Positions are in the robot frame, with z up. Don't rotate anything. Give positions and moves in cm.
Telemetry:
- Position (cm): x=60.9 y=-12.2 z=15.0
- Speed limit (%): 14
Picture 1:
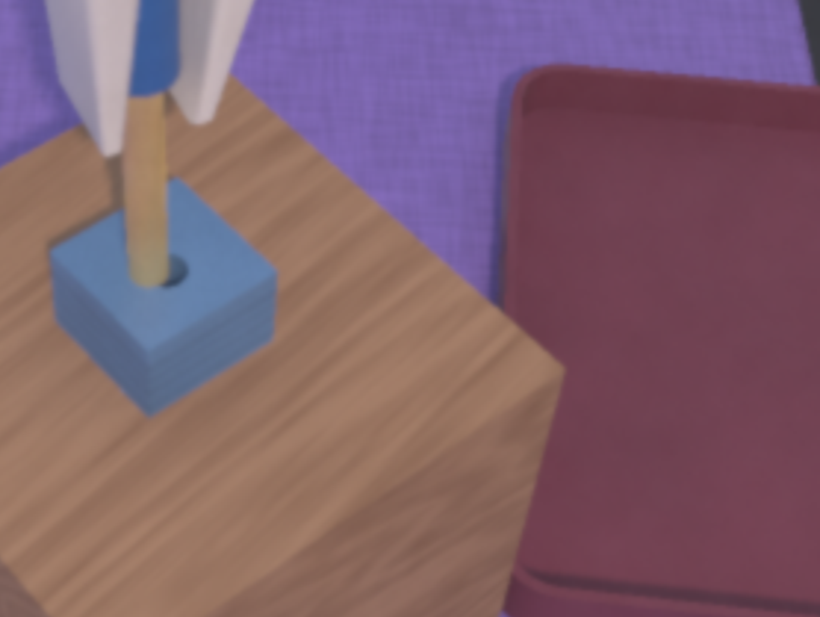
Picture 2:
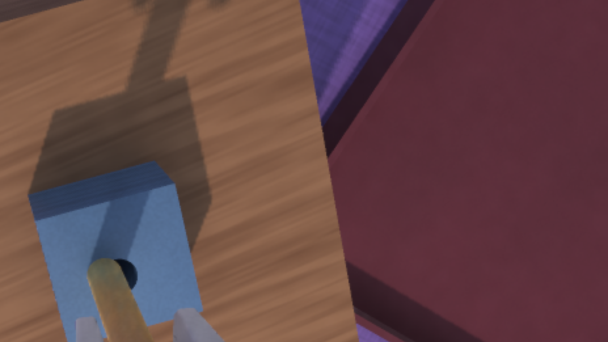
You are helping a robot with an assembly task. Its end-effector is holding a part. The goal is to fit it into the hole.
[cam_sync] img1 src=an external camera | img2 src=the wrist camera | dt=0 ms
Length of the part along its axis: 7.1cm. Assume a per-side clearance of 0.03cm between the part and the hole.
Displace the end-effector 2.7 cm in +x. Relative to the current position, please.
x=2.7 y=0.0 z=0.0

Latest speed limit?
14%
